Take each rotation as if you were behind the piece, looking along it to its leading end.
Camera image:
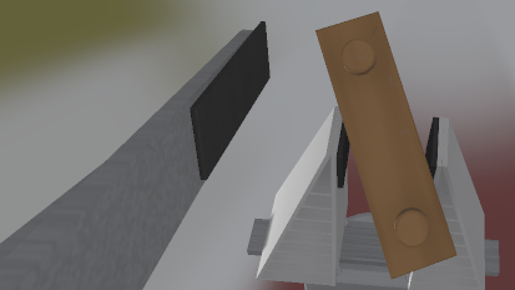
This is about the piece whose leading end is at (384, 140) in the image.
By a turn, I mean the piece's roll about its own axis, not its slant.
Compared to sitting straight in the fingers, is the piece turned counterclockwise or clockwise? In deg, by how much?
clockwise, 24°

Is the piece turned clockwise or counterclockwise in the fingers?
clockwise
